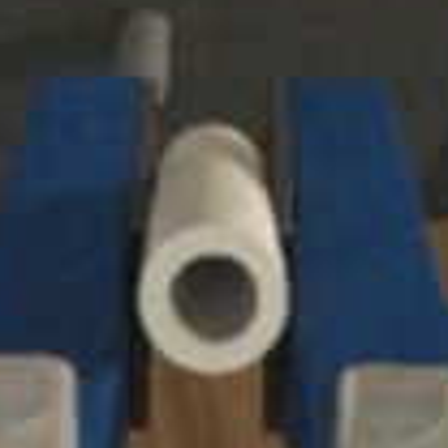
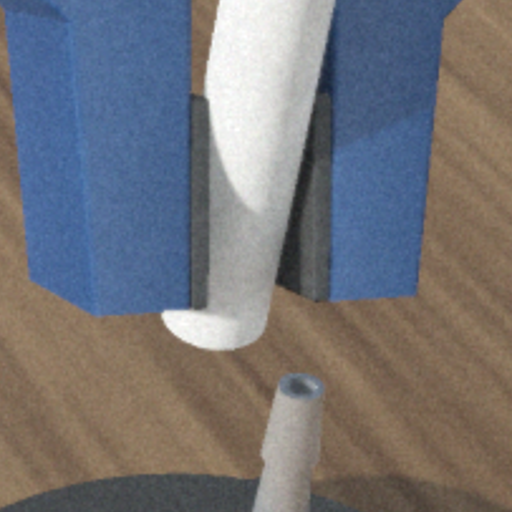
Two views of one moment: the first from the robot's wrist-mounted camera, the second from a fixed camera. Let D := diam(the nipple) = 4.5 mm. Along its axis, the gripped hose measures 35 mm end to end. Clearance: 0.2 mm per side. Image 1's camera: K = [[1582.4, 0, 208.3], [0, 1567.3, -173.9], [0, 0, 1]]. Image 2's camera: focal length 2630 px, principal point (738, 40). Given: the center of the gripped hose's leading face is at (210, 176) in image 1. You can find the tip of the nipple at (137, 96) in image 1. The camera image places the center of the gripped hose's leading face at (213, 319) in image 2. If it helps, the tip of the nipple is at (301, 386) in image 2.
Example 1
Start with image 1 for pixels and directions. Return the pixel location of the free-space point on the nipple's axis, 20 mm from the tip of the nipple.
(128, 163)

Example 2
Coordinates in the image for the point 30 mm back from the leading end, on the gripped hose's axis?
(212, 273)

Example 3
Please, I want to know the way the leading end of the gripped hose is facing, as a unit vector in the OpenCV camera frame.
[0.00, 0.04, 1.00]

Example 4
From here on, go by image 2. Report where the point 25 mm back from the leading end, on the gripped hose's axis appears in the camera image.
(267, 51)

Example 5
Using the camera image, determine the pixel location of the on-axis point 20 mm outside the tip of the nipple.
(337, 165)

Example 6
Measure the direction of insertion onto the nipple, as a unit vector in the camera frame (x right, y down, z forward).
[-0.21, 0.87, 0.45]

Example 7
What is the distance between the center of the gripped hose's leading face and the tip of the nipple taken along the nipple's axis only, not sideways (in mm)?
3.1 mm

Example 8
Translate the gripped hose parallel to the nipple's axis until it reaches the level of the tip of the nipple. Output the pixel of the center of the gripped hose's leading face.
(208, 352)

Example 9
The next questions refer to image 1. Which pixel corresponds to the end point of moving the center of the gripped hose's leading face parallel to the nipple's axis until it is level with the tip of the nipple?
(209, 165)

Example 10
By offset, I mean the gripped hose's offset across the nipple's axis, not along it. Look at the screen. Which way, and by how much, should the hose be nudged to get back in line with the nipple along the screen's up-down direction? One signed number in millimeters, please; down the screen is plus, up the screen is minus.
-5.6 mm

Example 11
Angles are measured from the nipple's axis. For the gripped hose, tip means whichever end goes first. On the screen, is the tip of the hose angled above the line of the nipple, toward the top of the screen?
No

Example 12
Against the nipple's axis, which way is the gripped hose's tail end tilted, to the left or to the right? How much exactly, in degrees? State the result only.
Left, 1°

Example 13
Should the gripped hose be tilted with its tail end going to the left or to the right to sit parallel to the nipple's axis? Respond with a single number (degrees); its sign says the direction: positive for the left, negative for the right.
-1

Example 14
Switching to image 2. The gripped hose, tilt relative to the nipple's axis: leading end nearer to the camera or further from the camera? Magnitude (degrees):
Further, 4°

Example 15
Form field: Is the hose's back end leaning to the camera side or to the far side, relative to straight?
The back end leans 4° to the camera side.
